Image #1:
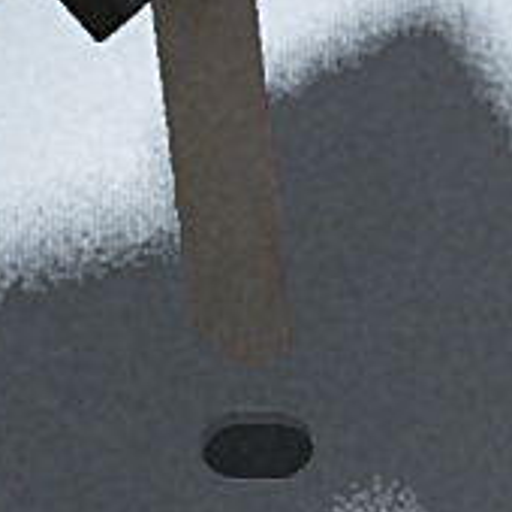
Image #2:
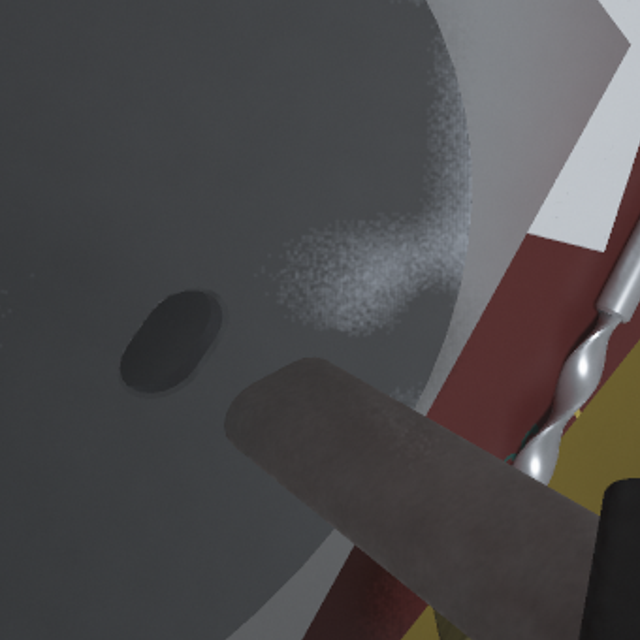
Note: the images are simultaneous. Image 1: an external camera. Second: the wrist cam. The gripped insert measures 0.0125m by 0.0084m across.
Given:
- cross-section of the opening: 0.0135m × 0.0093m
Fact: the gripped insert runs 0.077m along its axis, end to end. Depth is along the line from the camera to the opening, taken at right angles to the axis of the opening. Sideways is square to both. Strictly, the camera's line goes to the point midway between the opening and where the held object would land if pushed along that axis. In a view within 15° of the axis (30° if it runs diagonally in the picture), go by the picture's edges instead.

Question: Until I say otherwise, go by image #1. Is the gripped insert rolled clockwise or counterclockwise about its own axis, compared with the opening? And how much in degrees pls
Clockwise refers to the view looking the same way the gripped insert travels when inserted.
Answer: Clockwise, 37°

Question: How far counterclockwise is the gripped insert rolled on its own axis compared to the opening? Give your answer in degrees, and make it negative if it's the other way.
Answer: -37

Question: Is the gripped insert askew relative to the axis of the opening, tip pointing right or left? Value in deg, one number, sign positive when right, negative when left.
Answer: -1

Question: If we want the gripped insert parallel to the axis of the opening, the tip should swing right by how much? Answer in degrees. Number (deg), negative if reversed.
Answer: 1

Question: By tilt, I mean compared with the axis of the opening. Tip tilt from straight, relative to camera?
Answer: 10° toward the camera.

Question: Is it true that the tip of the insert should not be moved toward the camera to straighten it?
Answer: Yes

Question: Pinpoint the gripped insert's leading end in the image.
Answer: (242, 333)

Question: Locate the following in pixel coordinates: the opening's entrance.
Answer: (256, 442)

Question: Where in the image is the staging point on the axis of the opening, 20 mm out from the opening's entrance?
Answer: (242, 349)

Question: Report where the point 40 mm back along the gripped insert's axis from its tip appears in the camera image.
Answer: (212, 75)

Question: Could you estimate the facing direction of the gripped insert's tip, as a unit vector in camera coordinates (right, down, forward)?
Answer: [0.01, 0.68, 0.73]

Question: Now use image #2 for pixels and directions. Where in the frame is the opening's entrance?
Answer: (175, 342)

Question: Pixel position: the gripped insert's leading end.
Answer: (284, 402)

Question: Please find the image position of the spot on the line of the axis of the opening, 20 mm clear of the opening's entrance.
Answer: (270, 396)

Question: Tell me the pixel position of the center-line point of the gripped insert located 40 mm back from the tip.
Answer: (499, 548)

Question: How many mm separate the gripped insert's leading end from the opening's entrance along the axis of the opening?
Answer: 22.9 mm

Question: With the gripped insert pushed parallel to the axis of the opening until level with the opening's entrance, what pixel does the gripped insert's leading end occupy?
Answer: (174, 340)

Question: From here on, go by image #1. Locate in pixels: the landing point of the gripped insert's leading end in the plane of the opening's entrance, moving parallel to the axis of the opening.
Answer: (258, 440)
